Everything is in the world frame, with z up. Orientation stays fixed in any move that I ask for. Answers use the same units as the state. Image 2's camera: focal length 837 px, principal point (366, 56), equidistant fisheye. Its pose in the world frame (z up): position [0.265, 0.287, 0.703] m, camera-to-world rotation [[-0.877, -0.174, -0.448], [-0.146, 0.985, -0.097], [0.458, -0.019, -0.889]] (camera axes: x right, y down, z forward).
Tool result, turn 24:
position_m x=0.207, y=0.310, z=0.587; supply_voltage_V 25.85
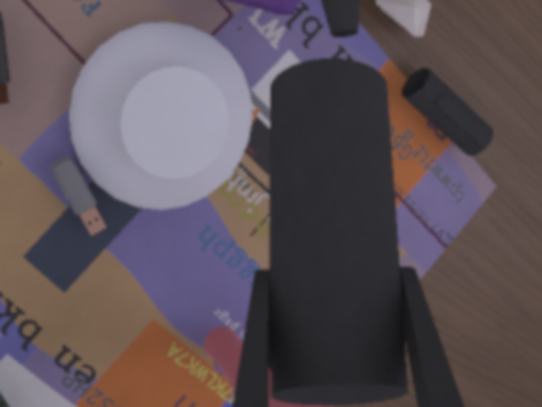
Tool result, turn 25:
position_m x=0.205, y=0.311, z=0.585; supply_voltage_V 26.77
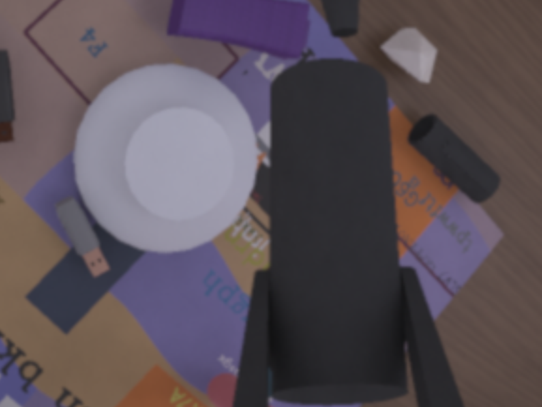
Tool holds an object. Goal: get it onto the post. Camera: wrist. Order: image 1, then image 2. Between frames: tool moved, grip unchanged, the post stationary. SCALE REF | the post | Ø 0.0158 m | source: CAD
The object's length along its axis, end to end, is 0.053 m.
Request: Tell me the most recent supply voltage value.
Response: 26.77 V
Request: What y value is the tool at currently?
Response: 0.311
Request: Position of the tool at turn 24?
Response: x=0.207, y=0.310, z=0.587
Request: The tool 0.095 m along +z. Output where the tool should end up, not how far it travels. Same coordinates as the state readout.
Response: x=0.205, y=0.311, z=0.680
